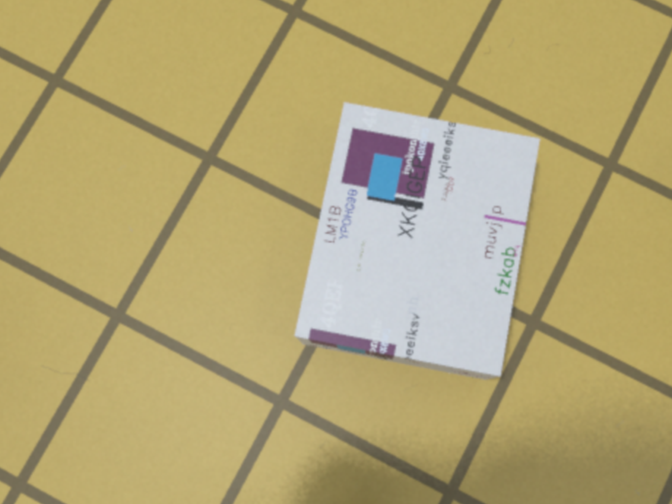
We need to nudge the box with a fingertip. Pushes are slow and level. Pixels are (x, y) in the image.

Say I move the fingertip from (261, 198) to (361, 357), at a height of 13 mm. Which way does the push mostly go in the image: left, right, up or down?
down

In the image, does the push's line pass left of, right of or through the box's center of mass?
Left of it

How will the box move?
It slides, and turns counterclockwise by about 30° (seen from above).
